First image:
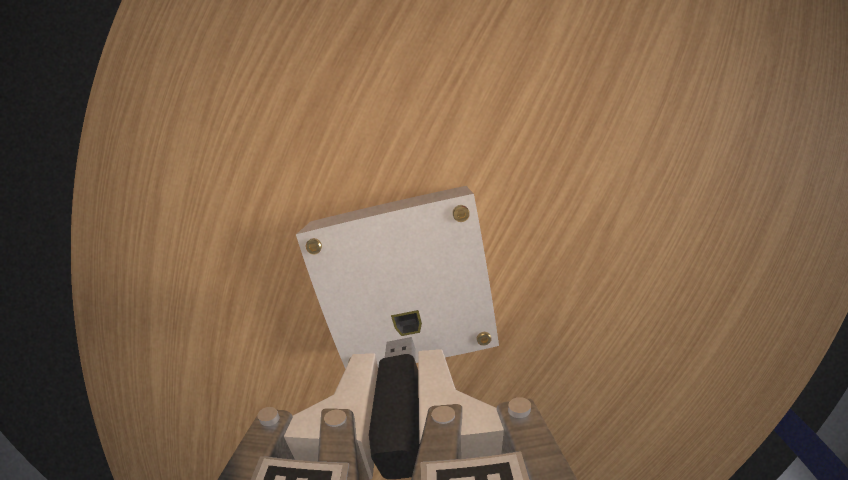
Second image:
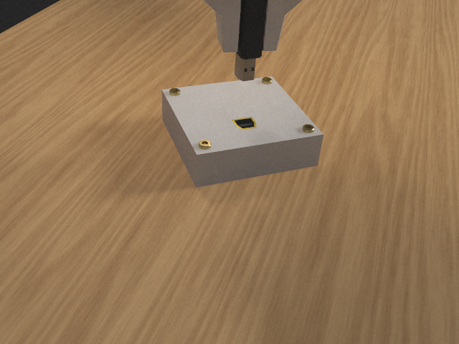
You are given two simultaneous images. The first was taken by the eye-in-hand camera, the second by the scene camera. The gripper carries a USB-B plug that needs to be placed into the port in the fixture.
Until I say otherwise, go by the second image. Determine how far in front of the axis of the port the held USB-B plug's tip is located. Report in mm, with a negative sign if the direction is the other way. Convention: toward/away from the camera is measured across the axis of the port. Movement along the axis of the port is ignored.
-4.0
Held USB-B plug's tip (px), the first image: (402, 348)
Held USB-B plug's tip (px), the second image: (245, 77)
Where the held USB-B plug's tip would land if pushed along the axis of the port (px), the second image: (241, 118)
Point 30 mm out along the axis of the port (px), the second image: (250, 66)
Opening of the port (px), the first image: (407, 323)
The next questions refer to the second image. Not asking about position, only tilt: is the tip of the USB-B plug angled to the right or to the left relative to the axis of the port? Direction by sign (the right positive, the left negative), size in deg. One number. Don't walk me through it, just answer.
0
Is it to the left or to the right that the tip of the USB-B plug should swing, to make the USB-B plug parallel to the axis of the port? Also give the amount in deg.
0°
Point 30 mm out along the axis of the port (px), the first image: (405, 374)
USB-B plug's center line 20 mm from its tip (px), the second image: (248, 36)
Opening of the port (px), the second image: (245, 123)
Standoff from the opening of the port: 22.3 mm
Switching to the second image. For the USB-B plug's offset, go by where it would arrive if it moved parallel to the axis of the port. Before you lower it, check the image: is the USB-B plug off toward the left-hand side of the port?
Yes
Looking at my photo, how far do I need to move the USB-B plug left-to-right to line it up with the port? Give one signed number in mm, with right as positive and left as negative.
+1.9 mm
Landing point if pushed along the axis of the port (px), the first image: (404, 313)
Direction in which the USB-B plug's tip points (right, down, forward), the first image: [-0.02, -0.30, 0.95]
